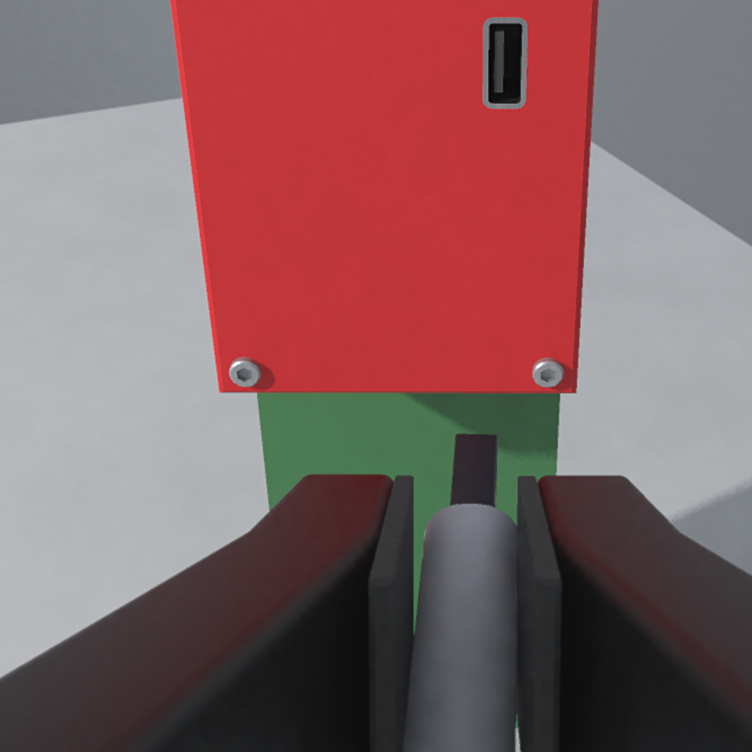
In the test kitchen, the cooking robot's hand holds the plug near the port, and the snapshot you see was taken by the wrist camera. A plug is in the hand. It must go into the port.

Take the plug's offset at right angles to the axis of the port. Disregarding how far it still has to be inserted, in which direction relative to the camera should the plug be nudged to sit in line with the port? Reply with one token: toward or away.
toward
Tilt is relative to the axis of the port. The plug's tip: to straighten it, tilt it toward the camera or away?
Away, by 4.6°.
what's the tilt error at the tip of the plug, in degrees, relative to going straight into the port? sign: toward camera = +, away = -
+4.6°
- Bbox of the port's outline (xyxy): [487, 22, 522, 103]
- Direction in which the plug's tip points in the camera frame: [0.04, -0.61, 0.80]
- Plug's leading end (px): (476, 475)
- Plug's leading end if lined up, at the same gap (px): (524, 320)
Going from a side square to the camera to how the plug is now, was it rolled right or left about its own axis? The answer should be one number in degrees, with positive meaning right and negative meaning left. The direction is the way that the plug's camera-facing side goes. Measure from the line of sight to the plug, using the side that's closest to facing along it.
-2.1
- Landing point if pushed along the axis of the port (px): (474, 180)
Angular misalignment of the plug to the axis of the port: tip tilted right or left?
Right
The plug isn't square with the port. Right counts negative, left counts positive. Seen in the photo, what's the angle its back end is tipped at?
2.6°
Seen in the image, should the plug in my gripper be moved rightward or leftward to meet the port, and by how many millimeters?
Rightward, 5.6 mm
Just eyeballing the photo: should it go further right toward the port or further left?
It should go further right.
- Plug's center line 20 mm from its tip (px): (468, 613)
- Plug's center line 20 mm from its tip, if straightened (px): (477, 600)
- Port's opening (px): (504, 63)
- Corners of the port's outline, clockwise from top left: (488, 22), (522, 23), (520, 103), (487, 103)
